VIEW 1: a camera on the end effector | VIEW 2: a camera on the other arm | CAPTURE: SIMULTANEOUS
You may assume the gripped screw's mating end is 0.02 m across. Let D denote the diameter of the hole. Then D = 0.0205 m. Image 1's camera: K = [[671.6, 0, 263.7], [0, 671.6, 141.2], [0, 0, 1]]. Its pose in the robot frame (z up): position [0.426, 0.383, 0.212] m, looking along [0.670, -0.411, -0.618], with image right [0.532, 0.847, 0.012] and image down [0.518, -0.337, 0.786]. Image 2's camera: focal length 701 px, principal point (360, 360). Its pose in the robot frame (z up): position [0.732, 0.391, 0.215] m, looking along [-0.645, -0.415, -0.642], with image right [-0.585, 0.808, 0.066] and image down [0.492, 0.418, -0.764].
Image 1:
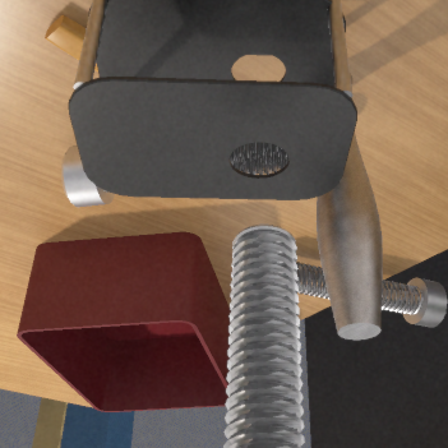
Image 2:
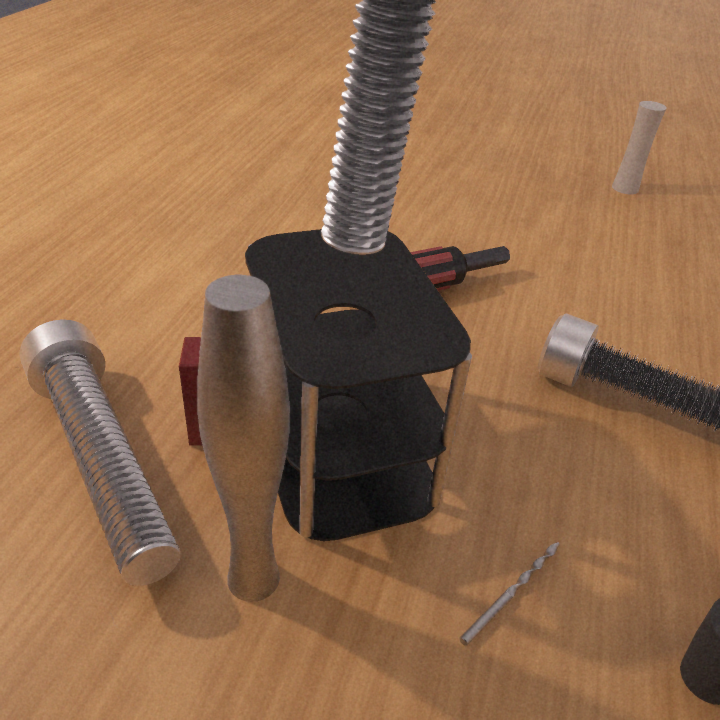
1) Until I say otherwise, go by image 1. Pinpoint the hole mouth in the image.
(259, 160)
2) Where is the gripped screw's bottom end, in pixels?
(264, 242)
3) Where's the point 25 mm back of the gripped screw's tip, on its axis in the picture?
(264, 314)
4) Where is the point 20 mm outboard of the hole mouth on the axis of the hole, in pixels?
(259, 211)
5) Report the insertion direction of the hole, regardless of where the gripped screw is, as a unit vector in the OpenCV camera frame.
[-0.01, -0.79, 0.62]
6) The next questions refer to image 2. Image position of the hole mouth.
(345, 321)
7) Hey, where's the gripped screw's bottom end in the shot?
(352, 240)
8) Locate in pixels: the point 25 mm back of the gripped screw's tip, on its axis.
(367, 159)
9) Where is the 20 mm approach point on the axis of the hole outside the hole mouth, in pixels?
(348, 269)
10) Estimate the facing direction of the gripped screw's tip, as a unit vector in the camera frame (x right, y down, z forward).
[-0.17, 0.79, 0.59]
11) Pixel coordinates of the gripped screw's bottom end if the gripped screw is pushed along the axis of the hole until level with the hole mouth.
(347, 323)
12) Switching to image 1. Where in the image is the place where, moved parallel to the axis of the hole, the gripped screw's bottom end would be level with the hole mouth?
(263, 160)
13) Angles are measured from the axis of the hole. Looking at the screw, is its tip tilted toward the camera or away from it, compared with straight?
away
